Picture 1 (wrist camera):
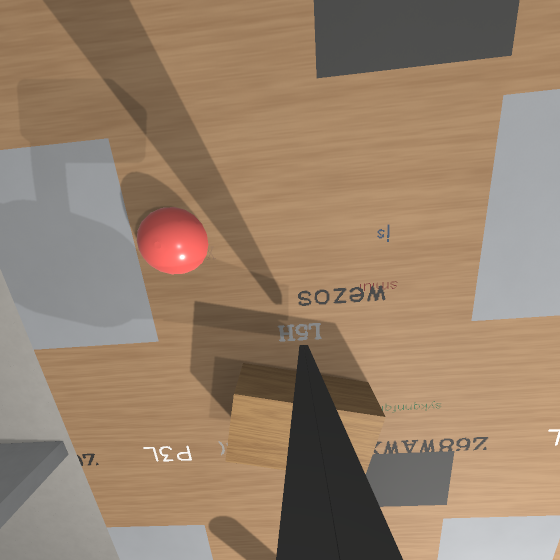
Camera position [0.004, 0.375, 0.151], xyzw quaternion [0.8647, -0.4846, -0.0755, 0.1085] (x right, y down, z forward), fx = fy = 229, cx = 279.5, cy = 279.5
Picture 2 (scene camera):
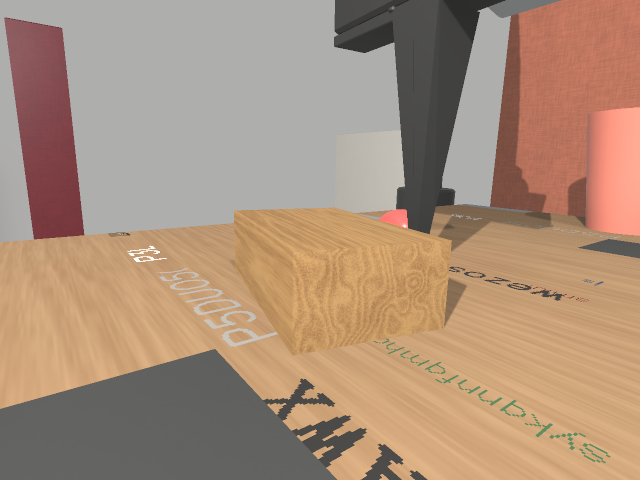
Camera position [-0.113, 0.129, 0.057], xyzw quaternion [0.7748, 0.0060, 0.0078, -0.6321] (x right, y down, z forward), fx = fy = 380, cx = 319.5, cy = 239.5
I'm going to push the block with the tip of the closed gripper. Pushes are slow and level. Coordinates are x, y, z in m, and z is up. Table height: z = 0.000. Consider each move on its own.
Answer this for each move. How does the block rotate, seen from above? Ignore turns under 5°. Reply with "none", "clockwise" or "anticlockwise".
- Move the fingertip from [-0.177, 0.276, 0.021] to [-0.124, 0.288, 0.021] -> none
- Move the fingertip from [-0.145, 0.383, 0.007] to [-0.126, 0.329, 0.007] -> none
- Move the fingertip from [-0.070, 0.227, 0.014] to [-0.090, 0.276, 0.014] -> anticlockwise
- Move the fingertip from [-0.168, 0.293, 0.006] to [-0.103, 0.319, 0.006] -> clockwise
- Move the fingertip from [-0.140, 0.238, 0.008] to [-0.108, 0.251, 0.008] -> anticlockwise
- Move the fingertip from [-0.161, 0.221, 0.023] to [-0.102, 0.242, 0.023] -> anticlockwise
